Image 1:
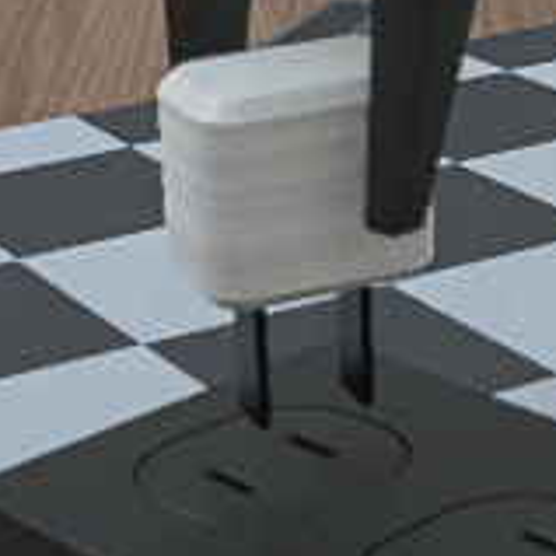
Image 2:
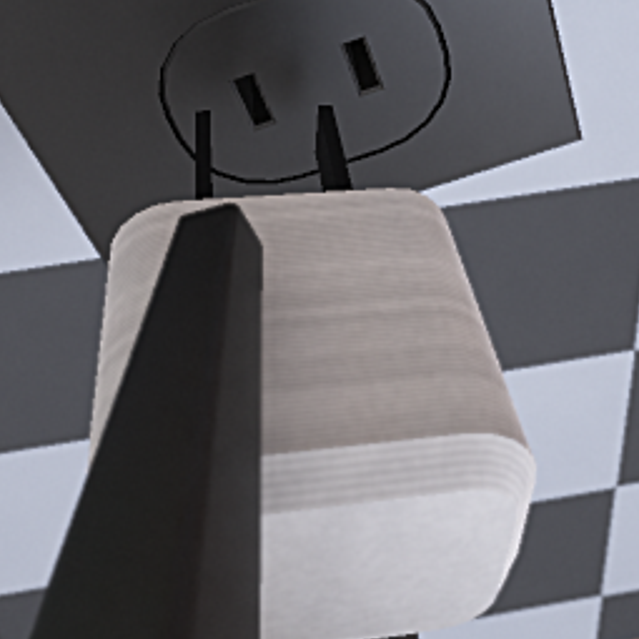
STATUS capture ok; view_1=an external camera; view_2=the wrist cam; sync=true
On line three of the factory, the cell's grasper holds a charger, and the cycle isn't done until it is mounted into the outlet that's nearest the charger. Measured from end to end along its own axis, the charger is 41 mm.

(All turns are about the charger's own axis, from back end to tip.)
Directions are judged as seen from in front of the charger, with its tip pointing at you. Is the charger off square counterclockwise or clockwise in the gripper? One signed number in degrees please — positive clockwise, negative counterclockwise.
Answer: -24.6

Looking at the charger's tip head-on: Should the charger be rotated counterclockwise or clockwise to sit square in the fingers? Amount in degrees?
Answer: clockwise, 24.6°

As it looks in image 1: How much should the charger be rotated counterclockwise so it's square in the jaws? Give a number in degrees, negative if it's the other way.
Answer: 24.6

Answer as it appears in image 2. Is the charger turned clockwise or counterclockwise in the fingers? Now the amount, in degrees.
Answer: clockwise, 24.6°
